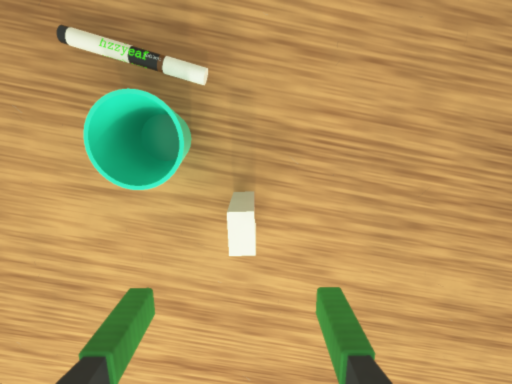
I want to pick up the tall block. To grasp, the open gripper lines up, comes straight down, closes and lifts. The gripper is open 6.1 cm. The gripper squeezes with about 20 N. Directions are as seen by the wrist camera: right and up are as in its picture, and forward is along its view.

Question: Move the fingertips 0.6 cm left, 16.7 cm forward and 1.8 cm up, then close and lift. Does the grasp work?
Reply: Yes

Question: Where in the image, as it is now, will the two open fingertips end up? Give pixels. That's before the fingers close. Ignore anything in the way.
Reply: (211, 215) and (273, 215)

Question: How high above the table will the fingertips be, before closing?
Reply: 3.9 cm

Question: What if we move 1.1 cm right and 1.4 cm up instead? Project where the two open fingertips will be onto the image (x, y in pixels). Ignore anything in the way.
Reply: (183, 263) and (345, 263)

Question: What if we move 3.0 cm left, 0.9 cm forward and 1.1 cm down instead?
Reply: (89, 320) and (237, 319)

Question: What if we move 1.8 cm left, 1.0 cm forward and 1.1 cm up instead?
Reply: (121, 265) and (268, 265)

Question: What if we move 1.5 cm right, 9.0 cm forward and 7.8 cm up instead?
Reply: (223, 140) and (309, 140)

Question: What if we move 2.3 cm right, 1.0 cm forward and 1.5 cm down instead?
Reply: (219, 327) and (366, 326)

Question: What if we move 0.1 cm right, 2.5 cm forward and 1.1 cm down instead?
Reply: (177, 303) and (306, 303)

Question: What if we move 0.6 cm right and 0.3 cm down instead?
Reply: (169, 308) and (330, 307)

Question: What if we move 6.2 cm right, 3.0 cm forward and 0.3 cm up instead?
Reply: (305, 271) and (430, 270)
